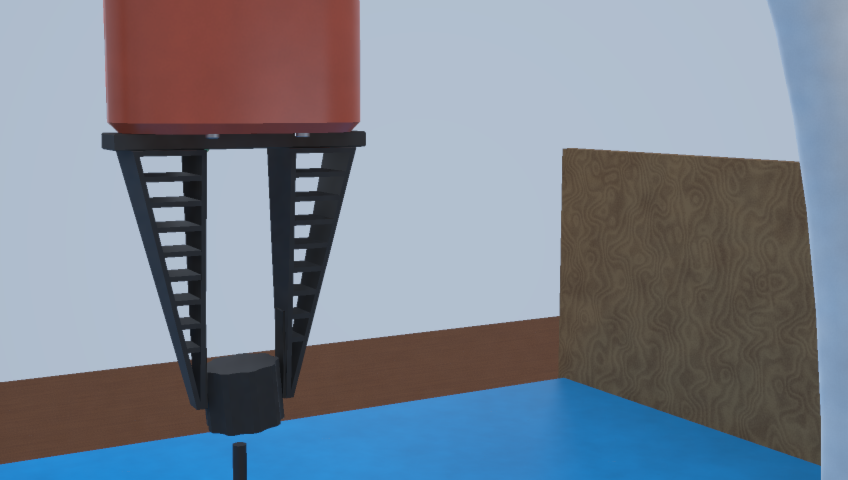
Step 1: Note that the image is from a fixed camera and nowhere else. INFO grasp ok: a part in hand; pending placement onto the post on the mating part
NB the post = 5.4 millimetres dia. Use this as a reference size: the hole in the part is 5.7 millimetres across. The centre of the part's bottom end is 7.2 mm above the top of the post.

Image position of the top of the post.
x=239, y=444
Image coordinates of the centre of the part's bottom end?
x=245, y=422
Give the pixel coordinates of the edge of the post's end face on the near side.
x=239, y=446
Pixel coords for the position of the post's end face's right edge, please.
x=246, y=443
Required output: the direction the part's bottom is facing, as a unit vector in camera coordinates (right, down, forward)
[0.07, 0.98, 0.16]
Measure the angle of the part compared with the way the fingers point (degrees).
4.9°
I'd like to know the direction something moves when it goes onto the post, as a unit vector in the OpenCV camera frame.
[0.00, 0.99, 0.12]
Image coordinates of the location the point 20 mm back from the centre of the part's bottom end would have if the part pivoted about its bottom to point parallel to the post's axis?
x=244, y=372
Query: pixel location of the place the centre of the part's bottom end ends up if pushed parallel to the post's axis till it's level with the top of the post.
x=246, y=441
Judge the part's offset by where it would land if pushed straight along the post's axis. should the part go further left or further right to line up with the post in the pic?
further left
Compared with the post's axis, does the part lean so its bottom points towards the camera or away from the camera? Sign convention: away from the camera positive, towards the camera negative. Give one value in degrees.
1.6
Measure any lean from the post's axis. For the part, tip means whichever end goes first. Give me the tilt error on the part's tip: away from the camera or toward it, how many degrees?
Away from the camera, 1.6°
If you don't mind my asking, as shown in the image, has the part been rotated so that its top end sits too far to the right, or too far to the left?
Its top end sits 4.7° too far to the left.
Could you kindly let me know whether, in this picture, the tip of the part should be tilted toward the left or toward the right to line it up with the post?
The tip should be tilted toward the left.
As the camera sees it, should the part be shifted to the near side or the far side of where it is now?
the near side
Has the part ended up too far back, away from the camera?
Yes
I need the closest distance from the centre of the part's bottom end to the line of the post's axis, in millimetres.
4 mm
